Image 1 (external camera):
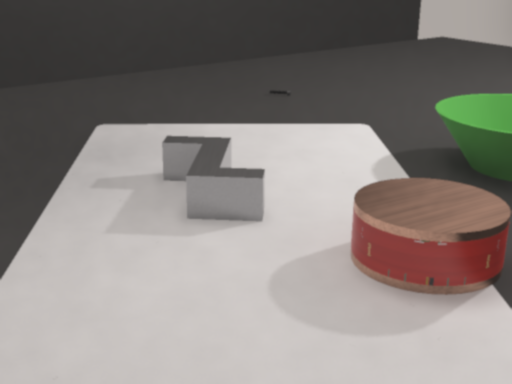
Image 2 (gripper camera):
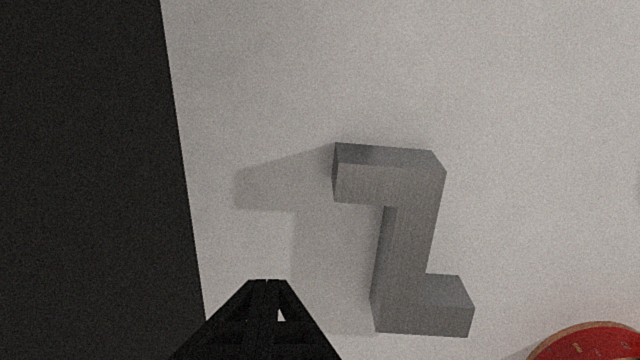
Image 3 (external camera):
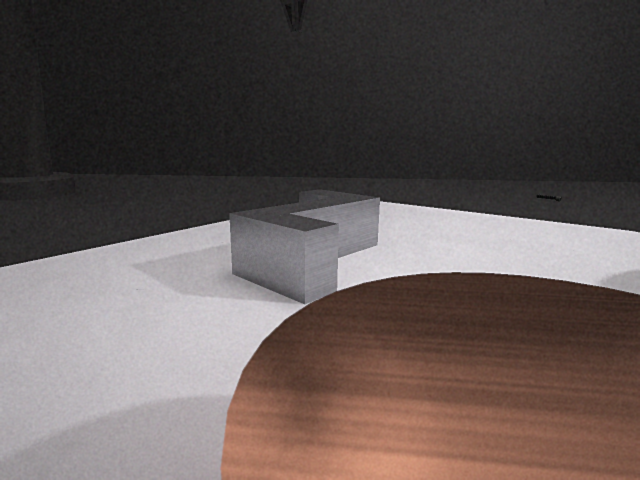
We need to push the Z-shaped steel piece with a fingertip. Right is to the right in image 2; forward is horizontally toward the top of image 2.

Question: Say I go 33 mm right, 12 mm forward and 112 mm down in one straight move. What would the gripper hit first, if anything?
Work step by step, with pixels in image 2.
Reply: Path of the gripper's tip: [267, 290] to [360, 117]
Height above the table: 130 mm to 19 mm
Nothing is in the way.
Answer: Nothing
